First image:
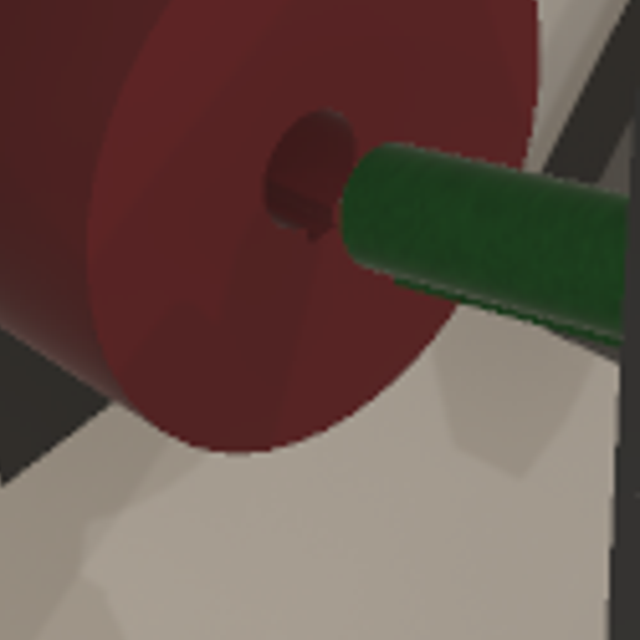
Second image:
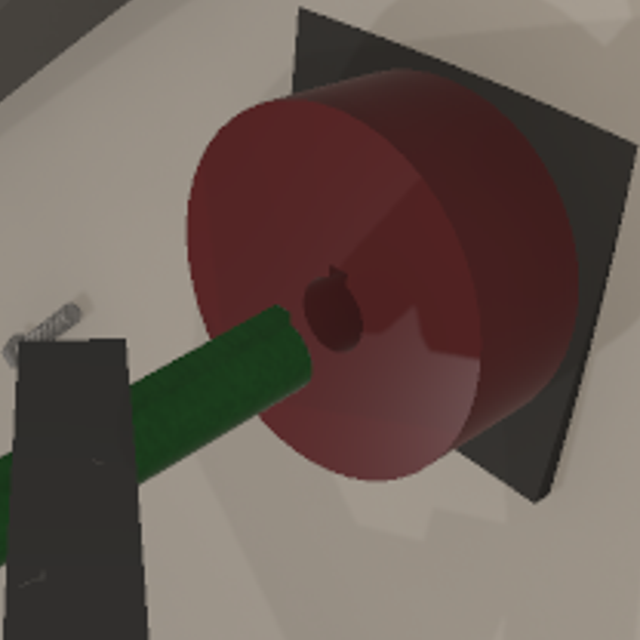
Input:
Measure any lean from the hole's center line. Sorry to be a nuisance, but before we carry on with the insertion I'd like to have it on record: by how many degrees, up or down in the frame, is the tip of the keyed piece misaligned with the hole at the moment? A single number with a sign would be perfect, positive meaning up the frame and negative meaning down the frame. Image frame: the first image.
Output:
-8°
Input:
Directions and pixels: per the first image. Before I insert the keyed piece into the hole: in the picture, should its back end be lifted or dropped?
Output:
Dropped
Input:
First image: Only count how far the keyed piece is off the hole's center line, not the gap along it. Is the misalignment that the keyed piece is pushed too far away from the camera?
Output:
No
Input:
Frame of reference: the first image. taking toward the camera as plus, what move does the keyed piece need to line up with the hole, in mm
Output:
-1.2 mm
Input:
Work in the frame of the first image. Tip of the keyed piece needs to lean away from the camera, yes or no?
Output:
No
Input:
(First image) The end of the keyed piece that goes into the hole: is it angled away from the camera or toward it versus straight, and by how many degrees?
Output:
Away from the camera, 5°
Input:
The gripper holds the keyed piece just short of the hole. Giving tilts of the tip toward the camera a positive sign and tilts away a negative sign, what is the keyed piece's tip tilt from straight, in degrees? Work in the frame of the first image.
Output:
-5°
